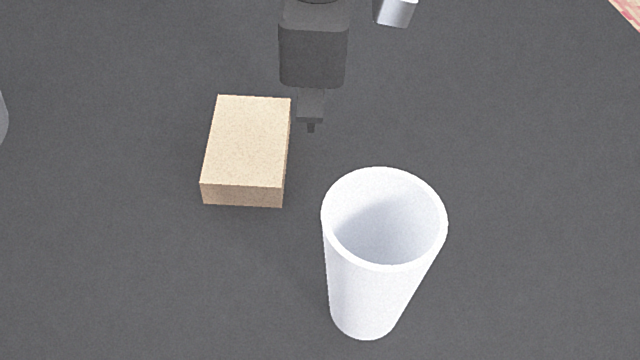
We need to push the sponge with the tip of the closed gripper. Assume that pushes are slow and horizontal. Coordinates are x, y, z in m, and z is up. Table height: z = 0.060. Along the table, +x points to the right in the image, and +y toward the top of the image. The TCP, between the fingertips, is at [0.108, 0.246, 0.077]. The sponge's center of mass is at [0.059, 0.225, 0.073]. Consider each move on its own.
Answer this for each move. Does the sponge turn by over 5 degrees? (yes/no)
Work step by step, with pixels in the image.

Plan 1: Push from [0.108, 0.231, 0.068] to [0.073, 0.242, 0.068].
Center of mass: [248, 149]
Path: [311, 147] to [267, 136]
Looking along the push, its line passes 0.021 m right of the center of mass.
Pushing on the right turns it counterclockwise.
Answer: yes

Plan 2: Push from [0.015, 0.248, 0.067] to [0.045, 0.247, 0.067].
Center of mass: [248, 149]
Path: [196, 131] to [233, 133]
Looking along the push, its line passes 0.021 m left of the center of mass.
Pushing on the left turns it clockwise.
Answer: yes
